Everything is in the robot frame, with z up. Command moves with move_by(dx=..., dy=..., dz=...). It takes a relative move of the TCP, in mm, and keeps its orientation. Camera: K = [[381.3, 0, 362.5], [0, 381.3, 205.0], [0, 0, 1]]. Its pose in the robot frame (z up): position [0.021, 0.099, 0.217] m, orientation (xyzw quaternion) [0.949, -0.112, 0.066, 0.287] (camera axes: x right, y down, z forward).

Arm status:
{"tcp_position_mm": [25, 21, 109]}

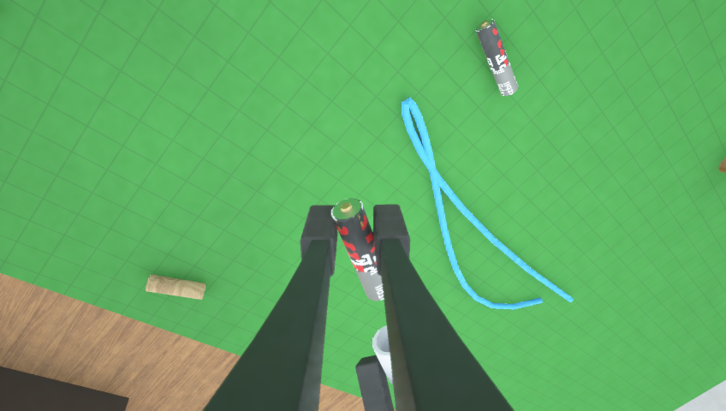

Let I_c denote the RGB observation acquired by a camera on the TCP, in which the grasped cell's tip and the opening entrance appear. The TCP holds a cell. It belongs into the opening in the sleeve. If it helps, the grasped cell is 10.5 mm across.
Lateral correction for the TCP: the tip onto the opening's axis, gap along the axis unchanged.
move_by(dx=-3, dy=0, dz=10)
